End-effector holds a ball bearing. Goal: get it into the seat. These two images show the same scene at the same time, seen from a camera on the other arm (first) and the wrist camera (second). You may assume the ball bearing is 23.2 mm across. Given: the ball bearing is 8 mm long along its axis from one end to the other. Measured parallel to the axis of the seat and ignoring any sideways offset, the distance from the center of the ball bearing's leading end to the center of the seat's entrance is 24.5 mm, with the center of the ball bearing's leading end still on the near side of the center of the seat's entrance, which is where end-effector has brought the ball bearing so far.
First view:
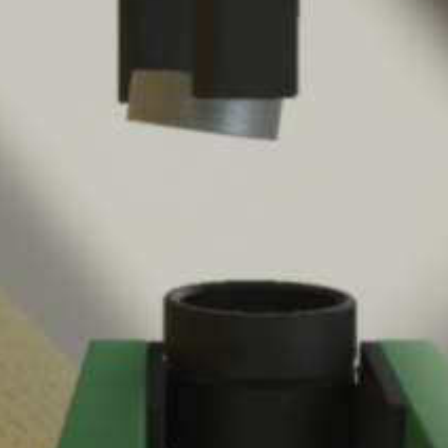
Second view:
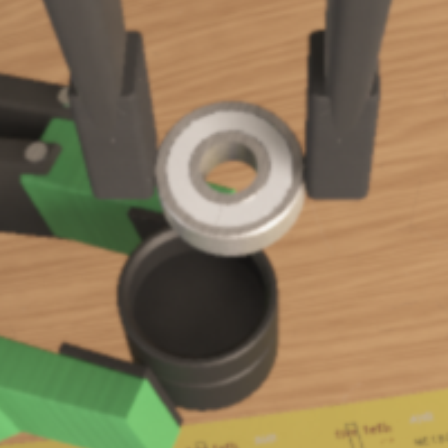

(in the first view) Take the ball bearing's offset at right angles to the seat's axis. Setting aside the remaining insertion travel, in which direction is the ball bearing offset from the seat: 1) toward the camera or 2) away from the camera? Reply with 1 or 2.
2
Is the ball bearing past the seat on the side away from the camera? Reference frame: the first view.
Yes
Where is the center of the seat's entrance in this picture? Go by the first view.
(259, 295)
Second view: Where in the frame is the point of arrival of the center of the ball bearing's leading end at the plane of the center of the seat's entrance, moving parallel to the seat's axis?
(237, 258)
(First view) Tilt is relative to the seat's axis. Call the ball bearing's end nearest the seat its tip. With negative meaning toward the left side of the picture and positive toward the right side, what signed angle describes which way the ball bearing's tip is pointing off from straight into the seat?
-7.7°
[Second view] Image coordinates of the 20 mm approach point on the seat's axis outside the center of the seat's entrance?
(189, 235)
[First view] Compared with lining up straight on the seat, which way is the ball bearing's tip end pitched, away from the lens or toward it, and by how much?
Toward the lens, 1.7°
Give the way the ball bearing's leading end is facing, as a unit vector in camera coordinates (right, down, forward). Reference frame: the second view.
[0.02, 0.44, 0.90]
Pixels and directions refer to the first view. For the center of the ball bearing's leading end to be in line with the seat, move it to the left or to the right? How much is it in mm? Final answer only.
8.7 mm right
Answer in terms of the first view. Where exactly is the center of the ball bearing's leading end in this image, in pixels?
(201, 130)
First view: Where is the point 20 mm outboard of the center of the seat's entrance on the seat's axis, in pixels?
(259, 161)
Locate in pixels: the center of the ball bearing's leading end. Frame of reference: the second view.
(232, 186)
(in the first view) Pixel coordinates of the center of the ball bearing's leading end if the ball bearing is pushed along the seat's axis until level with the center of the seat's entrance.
(201, 290)
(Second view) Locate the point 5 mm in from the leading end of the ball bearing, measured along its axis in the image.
(230, 173)
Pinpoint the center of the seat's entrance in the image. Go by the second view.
(196, 290)
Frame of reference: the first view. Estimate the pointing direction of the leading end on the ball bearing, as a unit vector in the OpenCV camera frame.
[-0.14, 0.99, 0.02]
